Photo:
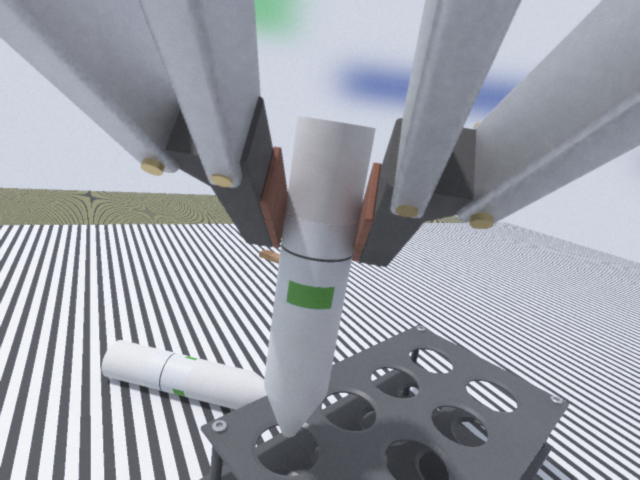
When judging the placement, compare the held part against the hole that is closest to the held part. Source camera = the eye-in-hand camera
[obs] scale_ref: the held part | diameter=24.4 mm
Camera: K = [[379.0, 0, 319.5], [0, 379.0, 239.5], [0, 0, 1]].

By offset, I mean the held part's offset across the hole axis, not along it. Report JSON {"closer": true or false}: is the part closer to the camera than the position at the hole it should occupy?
{"closer": true}
